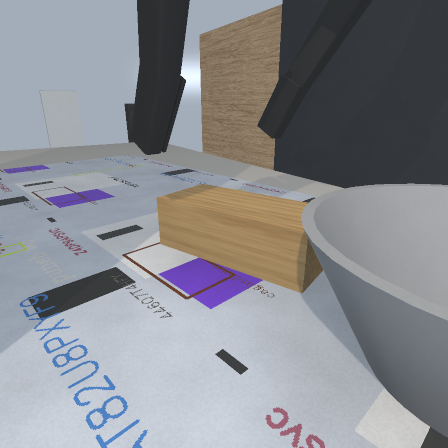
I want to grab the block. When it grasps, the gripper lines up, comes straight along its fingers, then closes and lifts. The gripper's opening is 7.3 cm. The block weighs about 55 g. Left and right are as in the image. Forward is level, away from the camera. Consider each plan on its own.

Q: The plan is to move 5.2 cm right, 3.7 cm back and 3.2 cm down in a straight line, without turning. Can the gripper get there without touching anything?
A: No

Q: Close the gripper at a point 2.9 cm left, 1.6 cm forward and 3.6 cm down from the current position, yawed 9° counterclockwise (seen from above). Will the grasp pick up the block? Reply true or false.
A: true

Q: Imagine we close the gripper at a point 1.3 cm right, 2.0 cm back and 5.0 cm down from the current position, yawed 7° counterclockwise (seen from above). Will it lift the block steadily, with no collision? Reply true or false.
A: true

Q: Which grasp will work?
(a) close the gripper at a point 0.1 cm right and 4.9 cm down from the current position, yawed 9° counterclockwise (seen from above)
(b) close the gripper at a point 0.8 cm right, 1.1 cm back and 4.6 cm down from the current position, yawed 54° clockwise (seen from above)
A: (a)

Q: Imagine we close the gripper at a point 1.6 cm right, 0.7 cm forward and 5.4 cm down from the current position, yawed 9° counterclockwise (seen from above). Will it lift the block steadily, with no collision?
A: Yes.

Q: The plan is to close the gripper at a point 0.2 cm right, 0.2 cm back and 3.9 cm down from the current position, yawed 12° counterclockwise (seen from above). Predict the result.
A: It's held firmly, and lifts cleanly.

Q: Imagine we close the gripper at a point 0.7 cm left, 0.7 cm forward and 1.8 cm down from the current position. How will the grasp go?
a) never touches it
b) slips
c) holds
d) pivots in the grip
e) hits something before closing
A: a

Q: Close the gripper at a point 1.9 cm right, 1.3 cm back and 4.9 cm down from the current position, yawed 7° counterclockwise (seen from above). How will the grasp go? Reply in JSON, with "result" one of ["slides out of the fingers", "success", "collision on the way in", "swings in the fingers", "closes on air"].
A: {"result": "success"}
